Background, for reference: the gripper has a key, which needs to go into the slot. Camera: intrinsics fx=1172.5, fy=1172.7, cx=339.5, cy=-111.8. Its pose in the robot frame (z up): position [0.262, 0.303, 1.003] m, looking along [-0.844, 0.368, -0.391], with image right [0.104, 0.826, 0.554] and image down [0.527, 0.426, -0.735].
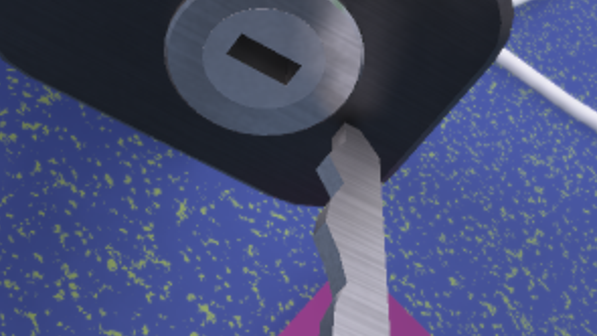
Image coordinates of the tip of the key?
(346, 134)
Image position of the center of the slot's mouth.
(264, 59)
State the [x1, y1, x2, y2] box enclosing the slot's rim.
[225, 33, 302, 85]
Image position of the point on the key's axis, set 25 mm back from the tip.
(350, 318)
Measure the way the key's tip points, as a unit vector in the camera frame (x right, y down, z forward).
[-0.01, -0.46, 0.89]
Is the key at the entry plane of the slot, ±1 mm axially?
yes
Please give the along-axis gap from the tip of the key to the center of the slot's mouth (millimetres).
0 mm
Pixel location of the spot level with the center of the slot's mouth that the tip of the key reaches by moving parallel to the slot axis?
(346, 133)
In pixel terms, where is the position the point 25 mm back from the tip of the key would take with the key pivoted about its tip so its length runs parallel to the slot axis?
(347, 321)
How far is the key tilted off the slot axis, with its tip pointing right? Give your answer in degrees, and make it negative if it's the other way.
0
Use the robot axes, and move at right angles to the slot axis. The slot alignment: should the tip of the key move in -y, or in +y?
-y
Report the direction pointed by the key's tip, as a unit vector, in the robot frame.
[-0.99, 0.12, -0.01]
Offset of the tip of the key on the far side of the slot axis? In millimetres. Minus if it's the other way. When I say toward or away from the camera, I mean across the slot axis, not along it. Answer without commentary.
9
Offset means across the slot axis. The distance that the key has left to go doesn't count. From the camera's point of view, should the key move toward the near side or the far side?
Toward the near side.
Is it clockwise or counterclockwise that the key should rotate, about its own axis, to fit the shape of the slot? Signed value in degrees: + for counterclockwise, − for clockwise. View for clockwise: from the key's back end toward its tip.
-1
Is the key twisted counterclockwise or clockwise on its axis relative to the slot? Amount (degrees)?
counterclockwise, 1 degree
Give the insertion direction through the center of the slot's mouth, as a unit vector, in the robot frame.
[-0.99, 0.13, 0.00]
